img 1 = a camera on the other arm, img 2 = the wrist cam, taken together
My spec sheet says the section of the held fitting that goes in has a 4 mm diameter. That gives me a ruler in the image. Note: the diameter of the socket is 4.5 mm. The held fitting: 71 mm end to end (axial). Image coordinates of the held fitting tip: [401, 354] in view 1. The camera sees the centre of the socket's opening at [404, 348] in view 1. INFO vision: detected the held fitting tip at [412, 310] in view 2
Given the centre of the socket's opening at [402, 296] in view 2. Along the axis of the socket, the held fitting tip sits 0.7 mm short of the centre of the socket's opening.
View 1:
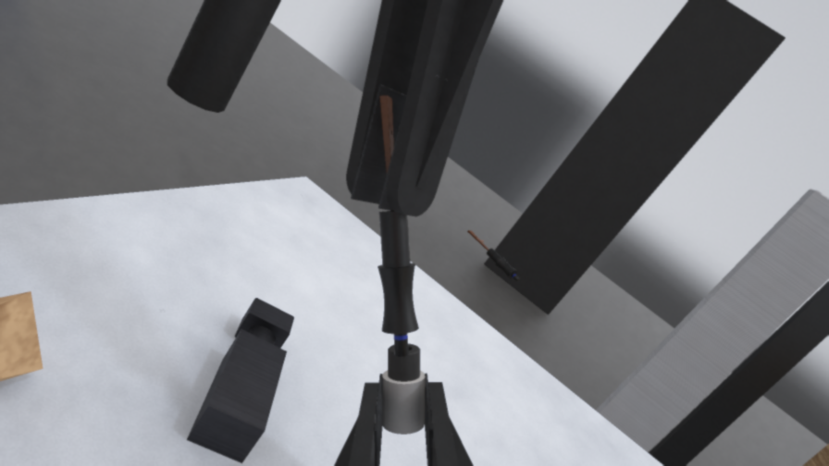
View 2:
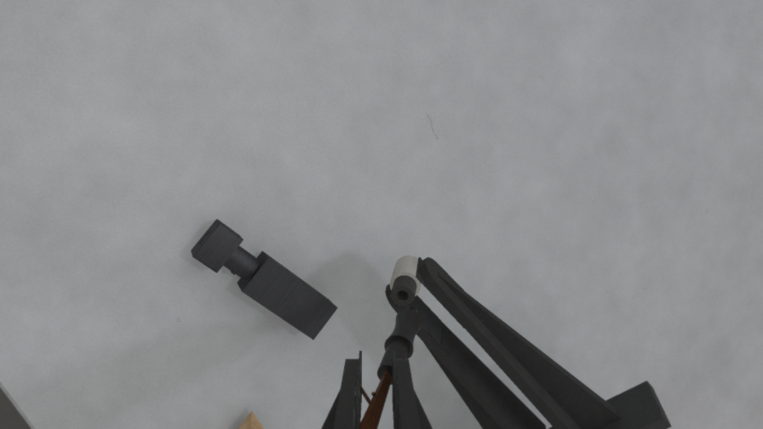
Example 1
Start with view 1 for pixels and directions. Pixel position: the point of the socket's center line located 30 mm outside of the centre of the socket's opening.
[405, 248]

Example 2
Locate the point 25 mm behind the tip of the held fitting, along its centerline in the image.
[396, 267]

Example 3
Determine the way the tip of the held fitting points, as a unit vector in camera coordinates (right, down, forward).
[0.06, 0.99, 0.10]

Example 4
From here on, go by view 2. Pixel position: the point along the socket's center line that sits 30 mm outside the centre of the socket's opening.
[391, 339]

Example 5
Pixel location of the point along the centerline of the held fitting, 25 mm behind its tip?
[399, 347]

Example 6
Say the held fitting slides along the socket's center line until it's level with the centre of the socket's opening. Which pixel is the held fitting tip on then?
[413, 309]

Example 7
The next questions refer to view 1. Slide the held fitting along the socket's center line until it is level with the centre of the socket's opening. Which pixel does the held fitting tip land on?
[401, 357]

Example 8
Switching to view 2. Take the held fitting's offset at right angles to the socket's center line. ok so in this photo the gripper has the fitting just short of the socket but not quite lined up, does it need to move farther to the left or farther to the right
farther to the left

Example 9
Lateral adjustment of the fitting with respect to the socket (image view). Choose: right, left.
Left

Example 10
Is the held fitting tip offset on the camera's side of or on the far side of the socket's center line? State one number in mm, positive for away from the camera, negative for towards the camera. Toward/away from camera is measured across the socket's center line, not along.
5.1

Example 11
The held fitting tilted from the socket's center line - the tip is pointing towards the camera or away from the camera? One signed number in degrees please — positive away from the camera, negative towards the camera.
-1

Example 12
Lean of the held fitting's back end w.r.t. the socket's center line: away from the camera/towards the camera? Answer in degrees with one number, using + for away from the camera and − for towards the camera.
1

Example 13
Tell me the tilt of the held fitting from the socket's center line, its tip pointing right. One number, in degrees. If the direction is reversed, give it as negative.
5
